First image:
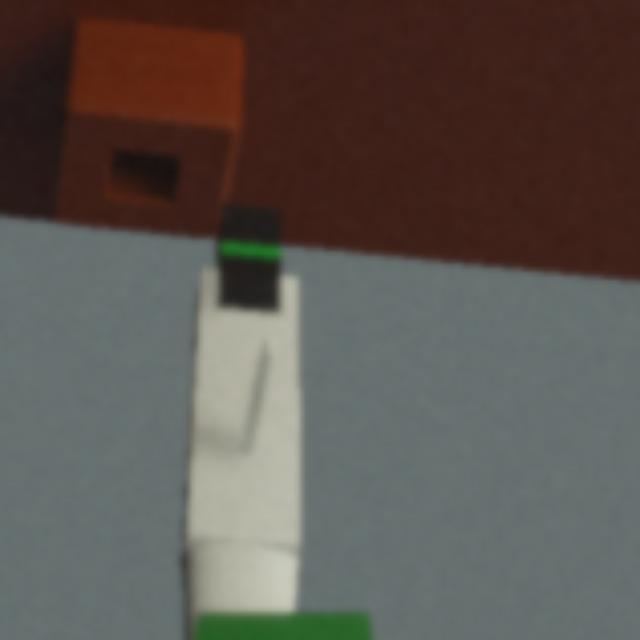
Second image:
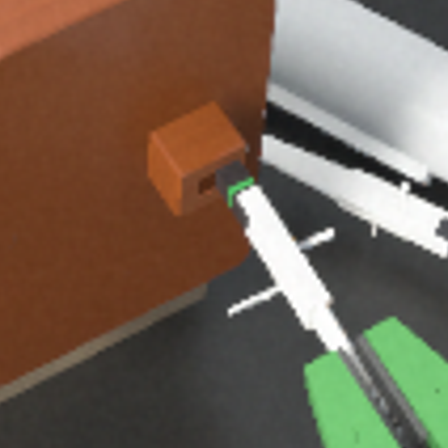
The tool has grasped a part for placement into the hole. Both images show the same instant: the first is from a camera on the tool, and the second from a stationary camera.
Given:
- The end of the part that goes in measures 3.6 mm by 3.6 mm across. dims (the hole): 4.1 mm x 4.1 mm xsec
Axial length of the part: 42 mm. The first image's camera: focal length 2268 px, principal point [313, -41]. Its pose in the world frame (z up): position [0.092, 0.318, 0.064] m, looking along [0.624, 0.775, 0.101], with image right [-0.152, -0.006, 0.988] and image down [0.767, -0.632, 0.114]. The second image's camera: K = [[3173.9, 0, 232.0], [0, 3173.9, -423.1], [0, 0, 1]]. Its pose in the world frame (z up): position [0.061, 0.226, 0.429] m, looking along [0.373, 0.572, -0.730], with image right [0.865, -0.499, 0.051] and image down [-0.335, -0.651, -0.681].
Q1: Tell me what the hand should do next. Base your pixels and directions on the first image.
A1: Swing the part's back end 2° away from the camera, pivoting on its tip. Move the part 6.4 mm left and 0.6 mm toward the camera. Then guide it straight in.
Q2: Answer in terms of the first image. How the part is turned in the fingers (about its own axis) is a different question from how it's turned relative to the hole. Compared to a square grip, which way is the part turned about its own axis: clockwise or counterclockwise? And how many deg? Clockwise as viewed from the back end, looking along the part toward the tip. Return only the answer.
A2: Clockwise, 8°
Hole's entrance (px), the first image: [142, 177]
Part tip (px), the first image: [248, 225]
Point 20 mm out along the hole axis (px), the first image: [121, 449]
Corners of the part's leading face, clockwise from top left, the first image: [221, 201], [281, 207], [273, 249], [214, 243]
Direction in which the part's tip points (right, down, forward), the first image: [-0.01, -0.63, 0.78]
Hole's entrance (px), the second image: [212, 181]
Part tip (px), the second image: [227, 171]
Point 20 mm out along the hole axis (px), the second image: [293, 297]
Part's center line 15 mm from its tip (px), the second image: [285, 260]
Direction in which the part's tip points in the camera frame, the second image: [-0.49, -0.65, 0.57]
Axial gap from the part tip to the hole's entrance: 2.9 mm
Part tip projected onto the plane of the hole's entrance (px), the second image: [215, 154]
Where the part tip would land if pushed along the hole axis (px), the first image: [249, 189]
